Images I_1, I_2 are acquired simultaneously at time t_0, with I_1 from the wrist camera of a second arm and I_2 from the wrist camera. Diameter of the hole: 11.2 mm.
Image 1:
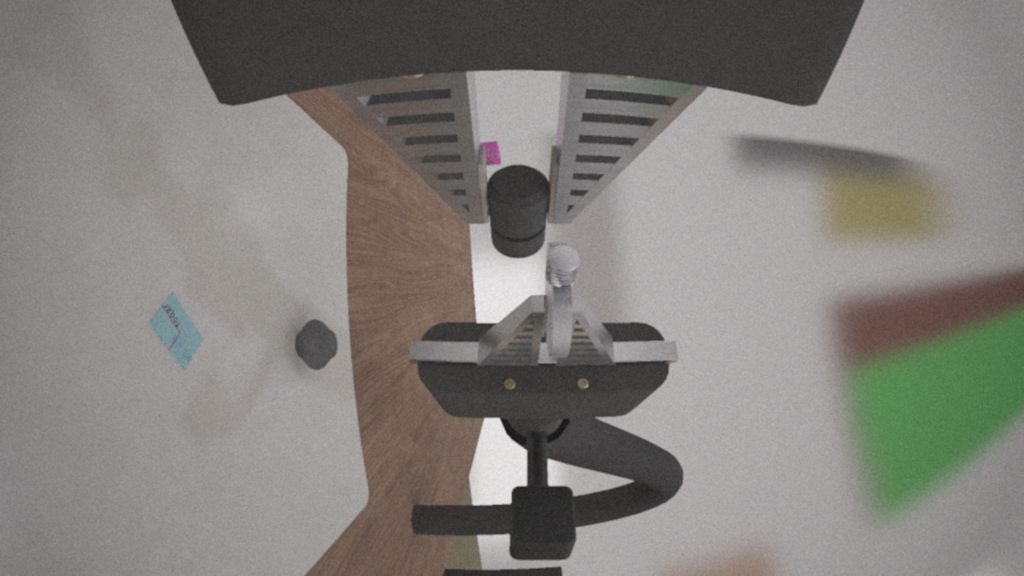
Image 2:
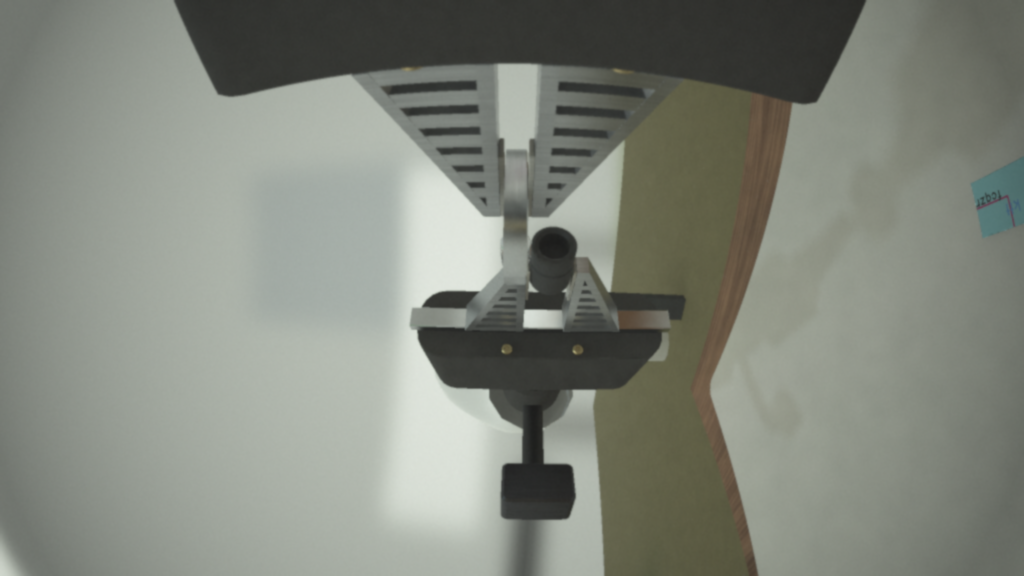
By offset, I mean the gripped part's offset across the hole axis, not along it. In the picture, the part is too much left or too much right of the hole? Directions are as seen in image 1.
Too much right
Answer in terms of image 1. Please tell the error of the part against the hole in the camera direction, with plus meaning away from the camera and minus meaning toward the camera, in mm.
-5.9 mm
